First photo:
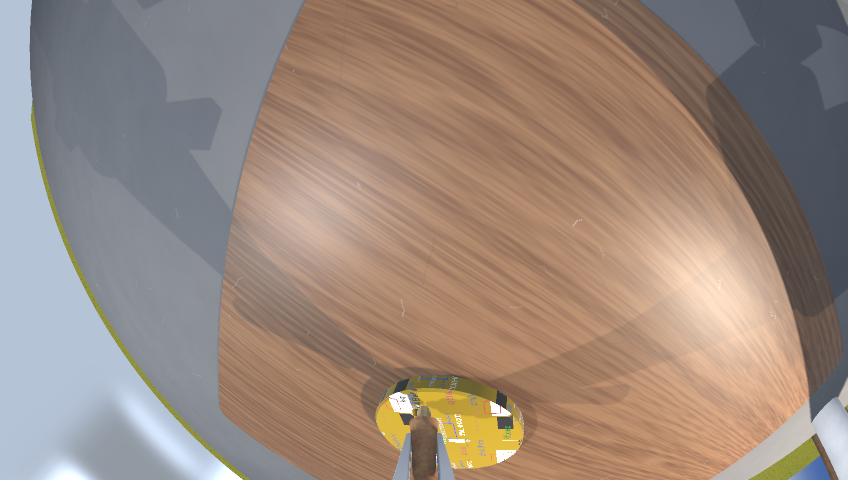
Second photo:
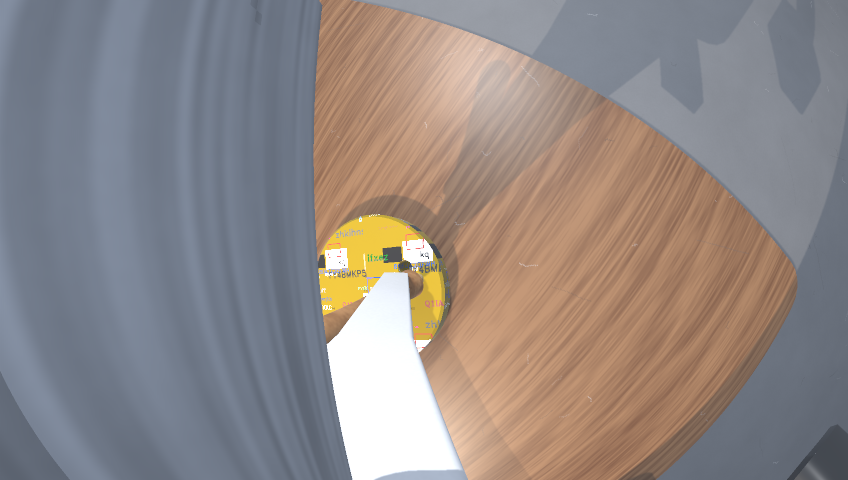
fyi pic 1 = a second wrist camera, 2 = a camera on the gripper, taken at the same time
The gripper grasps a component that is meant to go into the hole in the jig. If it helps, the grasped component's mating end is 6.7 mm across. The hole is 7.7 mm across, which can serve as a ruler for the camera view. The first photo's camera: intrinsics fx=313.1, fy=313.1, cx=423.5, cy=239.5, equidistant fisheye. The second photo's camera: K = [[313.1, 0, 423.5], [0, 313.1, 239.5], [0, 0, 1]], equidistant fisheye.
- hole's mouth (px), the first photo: (418, 413)
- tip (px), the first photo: (424, 407)
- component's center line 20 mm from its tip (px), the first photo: (424, 443)
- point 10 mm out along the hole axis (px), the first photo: (413, 428)
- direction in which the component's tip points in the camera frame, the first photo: [0.00, -0.48, 0.87]
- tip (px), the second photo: (419, 278)
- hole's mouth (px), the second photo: (404, 267)
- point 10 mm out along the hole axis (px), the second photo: (395, 268)
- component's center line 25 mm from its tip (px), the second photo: (390, 295)
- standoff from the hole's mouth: 2.5 mm
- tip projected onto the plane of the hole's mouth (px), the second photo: (421, 277)
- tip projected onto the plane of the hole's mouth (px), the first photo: (425, 403)
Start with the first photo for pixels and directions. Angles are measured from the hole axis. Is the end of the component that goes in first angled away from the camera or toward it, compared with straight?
toward
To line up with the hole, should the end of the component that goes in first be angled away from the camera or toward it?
away
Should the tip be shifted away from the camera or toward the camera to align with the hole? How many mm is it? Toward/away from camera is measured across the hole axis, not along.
10.3 mm away
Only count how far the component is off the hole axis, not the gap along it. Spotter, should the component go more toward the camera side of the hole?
No
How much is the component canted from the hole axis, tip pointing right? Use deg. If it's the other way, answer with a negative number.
-14.5
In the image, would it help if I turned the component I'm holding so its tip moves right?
Yes
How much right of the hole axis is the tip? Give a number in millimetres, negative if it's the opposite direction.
1.8
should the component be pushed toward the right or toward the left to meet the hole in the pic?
toward the left
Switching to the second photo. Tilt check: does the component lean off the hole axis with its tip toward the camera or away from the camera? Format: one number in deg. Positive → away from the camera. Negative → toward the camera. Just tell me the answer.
-10.1
